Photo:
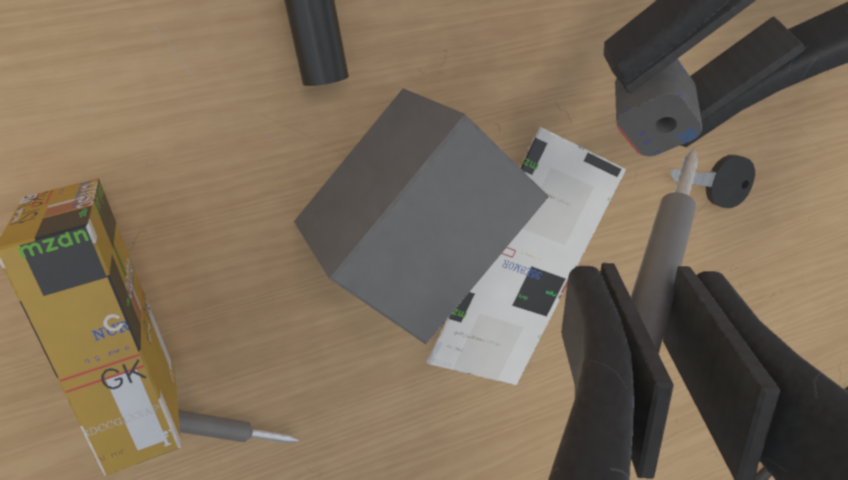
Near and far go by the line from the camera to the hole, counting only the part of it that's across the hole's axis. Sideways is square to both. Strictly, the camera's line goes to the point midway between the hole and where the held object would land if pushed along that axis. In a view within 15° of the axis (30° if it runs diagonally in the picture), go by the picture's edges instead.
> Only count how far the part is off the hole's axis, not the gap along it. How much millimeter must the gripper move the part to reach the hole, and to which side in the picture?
5.5 mm to the left
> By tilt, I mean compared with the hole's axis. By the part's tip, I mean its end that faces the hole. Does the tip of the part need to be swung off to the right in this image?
No.
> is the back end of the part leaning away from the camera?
no
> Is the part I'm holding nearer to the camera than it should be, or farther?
It's nearer than it should be.
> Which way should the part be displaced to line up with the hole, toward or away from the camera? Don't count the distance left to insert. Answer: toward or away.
away
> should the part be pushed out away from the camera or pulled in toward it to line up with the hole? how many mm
pushed out away from the camera, 5.5 mm
